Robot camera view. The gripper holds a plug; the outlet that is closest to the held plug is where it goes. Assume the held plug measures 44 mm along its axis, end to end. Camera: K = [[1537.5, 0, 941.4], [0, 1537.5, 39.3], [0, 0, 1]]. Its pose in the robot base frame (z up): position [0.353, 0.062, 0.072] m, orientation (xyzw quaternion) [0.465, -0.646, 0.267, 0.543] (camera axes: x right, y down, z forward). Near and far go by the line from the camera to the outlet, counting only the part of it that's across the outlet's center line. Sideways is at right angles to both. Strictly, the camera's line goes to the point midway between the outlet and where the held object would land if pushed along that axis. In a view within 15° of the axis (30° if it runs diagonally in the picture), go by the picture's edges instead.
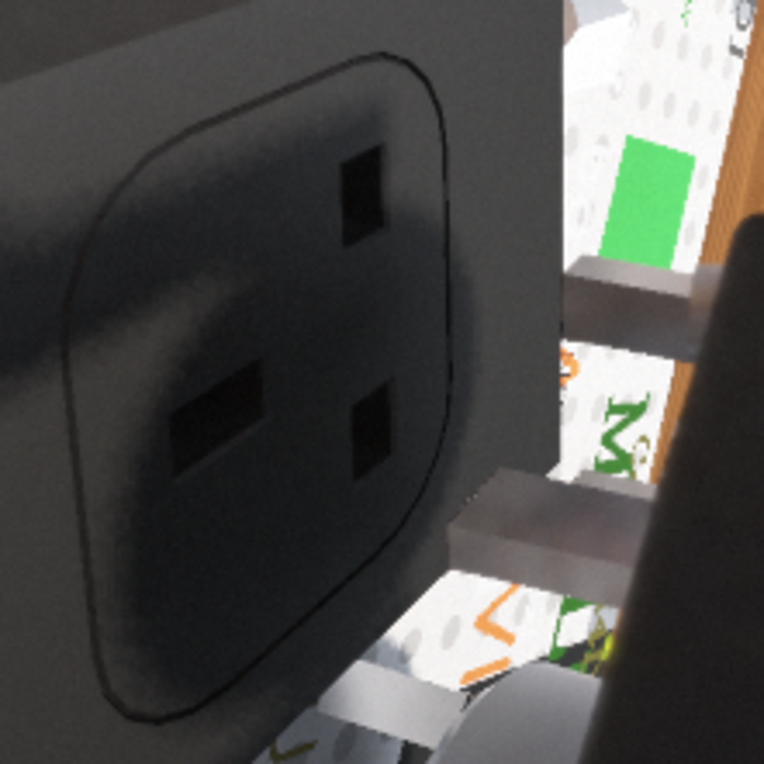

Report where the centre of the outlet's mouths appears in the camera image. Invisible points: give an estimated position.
[292, 370]
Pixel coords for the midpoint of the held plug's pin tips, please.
[516, 463]
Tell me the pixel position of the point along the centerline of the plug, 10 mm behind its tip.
[627, 487]
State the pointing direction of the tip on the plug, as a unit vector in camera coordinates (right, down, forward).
[-0.97, -0.14, 0.20]
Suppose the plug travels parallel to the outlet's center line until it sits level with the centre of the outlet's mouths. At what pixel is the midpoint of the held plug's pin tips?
[373, 425]
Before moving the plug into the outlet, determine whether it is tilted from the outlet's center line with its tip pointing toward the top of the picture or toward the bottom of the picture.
down
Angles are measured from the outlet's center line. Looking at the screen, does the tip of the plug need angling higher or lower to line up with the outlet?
Higher
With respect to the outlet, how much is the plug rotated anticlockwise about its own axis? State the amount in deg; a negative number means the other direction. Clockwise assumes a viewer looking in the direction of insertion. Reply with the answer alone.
+1
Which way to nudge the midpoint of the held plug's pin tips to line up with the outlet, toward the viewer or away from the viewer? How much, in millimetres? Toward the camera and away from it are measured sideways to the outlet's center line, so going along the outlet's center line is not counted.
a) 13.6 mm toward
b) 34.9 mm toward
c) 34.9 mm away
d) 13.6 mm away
a
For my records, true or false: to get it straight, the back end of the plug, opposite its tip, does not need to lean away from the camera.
True
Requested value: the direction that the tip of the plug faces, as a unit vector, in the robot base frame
[0.02, 0.07, -1.00]
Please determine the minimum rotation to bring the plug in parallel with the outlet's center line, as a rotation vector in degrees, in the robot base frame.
[-4, 1, 0]
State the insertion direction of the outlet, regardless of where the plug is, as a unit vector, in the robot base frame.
[0.00, 0.00, -1.00]
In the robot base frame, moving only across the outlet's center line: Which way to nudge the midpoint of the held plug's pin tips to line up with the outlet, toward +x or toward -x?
+x
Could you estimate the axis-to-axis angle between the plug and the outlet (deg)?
4°
